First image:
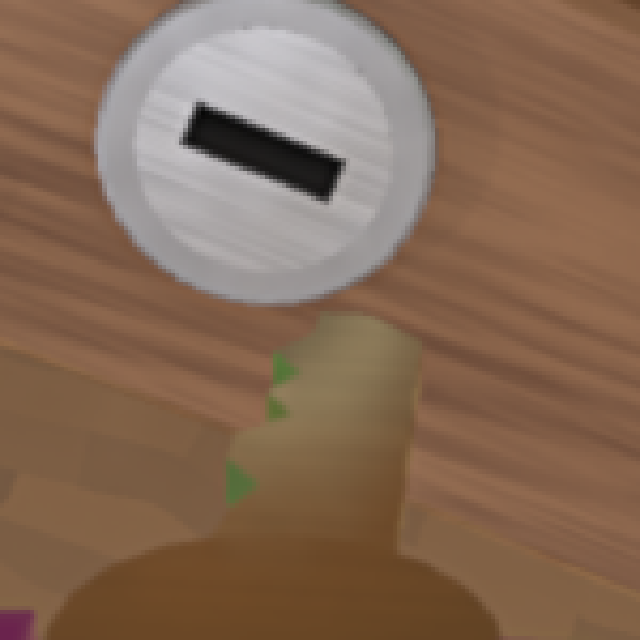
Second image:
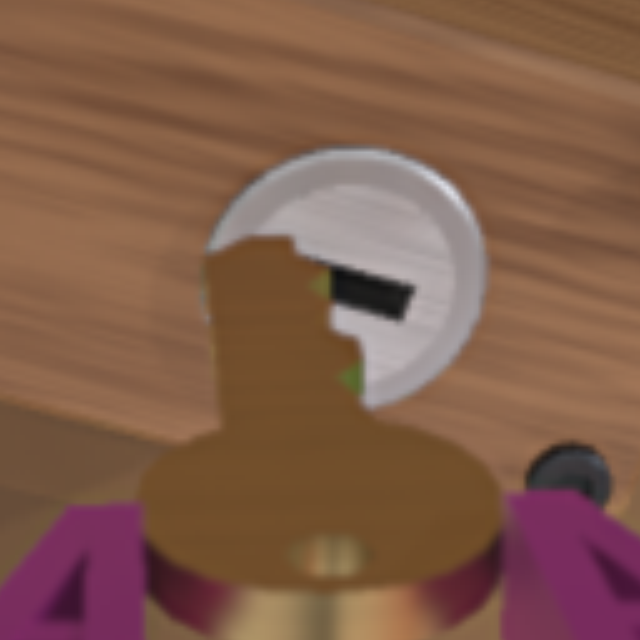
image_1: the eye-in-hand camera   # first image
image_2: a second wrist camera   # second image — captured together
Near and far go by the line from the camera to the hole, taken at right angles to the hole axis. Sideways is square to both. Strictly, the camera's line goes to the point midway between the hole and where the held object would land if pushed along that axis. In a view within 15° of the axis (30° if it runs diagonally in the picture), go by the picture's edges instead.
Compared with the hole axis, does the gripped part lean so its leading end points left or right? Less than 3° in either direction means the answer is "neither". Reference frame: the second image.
neither

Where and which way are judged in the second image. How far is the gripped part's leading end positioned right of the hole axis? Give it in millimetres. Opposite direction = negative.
-4.0

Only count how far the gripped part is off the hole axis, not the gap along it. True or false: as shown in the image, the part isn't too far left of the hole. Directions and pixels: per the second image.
False

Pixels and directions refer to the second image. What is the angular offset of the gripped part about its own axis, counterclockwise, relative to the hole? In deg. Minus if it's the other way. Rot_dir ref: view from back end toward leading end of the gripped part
19.3

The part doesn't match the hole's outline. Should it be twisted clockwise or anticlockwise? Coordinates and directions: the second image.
clockwise

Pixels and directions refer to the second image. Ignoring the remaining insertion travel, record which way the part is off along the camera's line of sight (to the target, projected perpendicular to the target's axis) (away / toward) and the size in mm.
Toward, 8.1 mm

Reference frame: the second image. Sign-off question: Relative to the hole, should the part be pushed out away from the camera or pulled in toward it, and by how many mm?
Out away from the camera, 8.1 mm

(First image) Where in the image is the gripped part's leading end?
(344, 333)

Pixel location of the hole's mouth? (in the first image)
(262, 152)

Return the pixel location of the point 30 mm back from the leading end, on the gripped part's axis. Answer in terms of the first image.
(285, 620)

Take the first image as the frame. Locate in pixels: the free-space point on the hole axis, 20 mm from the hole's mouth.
(198, 286)

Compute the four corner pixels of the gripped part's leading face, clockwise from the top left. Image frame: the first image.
(321, 312), (369, 315), (367, 354), (319, 351)

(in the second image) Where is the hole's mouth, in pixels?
(346, 286)

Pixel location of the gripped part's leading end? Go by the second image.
(270, 251)

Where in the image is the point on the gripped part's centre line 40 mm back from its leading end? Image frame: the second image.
(329, 583)

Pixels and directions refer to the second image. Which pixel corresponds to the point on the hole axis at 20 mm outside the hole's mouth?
(390, 422)

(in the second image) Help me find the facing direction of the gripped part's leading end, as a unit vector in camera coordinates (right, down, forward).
[-0.02, -0.35, 0.94]

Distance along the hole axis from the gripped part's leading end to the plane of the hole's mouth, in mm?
9.2 mm

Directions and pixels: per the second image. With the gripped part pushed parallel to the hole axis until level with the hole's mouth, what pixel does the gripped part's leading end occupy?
(255, 196)

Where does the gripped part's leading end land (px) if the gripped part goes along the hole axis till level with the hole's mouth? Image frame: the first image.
(364, 269)
